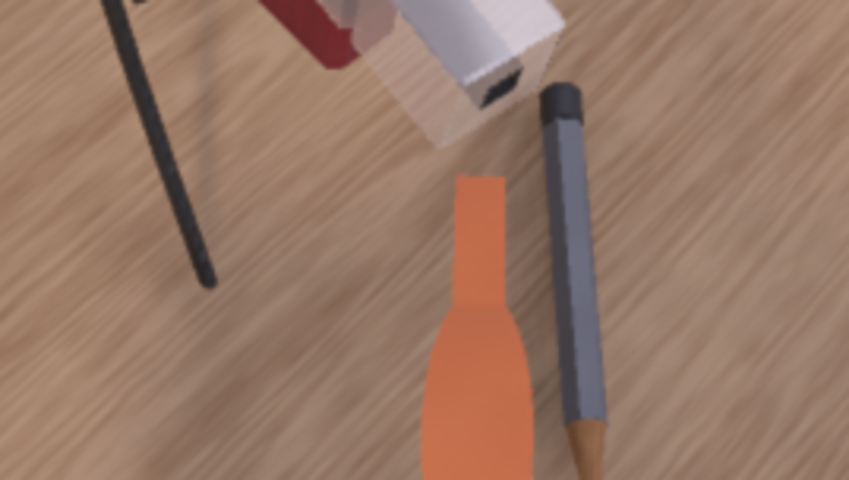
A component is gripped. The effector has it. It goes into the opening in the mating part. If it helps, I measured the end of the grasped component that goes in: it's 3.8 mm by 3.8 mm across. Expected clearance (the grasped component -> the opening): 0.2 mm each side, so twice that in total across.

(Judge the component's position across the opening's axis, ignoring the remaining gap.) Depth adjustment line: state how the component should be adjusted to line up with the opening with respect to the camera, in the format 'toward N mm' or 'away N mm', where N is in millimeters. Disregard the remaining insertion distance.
away 20 mm
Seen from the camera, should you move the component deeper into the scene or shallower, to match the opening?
Deeper
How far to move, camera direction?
20 mm away from the camera.
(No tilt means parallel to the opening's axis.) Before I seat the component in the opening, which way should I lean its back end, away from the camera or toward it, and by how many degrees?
Away from the camera, by 34 degrees.
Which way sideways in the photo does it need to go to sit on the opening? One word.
right
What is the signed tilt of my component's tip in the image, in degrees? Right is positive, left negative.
28°
